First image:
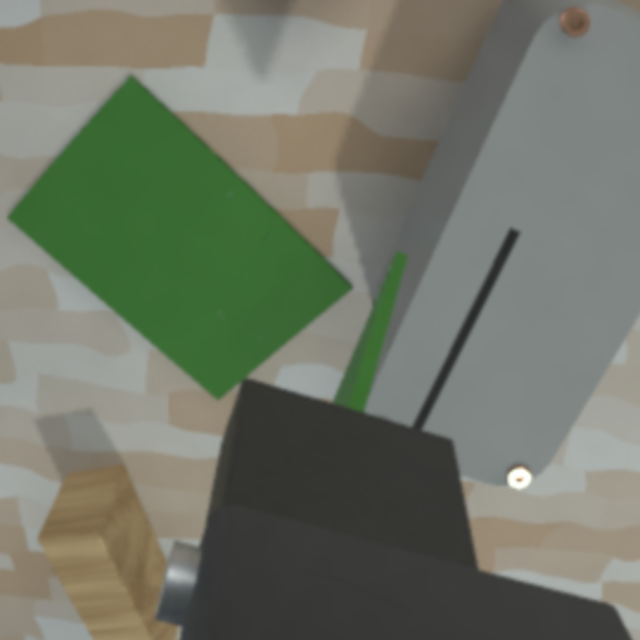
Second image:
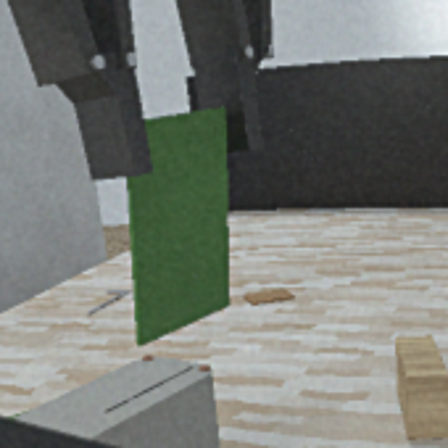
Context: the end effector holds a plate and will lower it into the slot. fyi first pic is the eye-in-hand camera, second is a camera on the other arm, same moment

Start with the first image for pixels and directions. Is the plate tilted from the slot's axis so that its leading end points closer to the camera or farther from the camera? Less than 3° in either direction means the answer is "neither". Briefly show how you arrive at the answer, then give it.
Leading end at (345, 384)
10 mm back along its center line: (336, 413)
If it were straight, that would be at (342, 415)
The difference has a component of 1.9 px closer to the camera
At about 4.87 px/mm, that's 1.9 / 4.87 = 0.4 mm
Its rear end leans asin(0.4 / 10) = 2° that way, so its leading end points farther from the camera
Final answer: neither
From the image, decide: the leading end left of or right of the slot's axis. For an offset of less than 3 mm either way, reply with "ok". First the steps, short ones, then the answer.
Leading end at (345, 384), slot at (460, 341)
Gap along the axis ≈ 30.9 mm
Pushed straight in, it lands at (354, 306)
Its miss has a component of 105.9 px left
Scale that way ≈ 4.74 px/mm
Offset = 105.9 / 4.74 = 22.3 mm
Final answer: Left
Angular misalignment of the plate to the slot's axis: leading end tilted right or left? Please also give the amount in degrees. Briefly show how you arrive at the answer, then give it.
Leading end at (345, 384)
10 mm back along its center line: (336, 413)
If it were straight, that would be at (342, 415)
The difference has a component of 5.8 px left
At about 5.83 px/mm, that's 5.8 / 5.83 = 1.0 mm
Its rear end leans asin(1.0 / 10) = 6° that way, so its leading end points right
Final answer: Right, 6°
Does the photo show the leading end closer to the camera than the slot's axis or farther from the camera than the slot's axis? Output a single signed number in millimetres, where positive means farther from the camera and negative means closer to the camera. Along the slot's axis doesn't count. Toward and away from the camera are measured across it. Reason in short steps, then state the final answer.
The first image: leading end at (345, 384), slot at (460, 341)
The second image: leading end at (186, 325), slot at (151, 388)
Let g be the gap along the axis, d the offset away from the first image's camera, and s the offset to the right in the first image
s ≈ -22.3 mm
In the first image it looks 5.7 mm out along the axis: 0.49 g + 0.87 d + 0.1 s = 5.7
In the second image it looks 23.0 mm out along the axis: 0.93 g + 0.33 d + 0.14 s = 23.0
Solving: g = 31.1 mm, d = -8.4 mm
Final answer: -8.4
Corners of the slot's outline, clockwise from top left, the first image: (510, 227), (521, 232), (416, 441), (406, 438)
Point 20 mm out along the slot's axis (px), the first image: (464, 391)
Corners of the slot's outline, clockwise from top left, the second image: (103, 411), (190, 366), (194, 367), (107, 412)
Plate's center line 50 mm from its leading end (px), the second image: (181, 202)
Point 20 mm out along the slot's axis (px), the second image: (145, 344)
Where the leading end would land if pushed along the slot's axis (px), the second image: (194, 396)
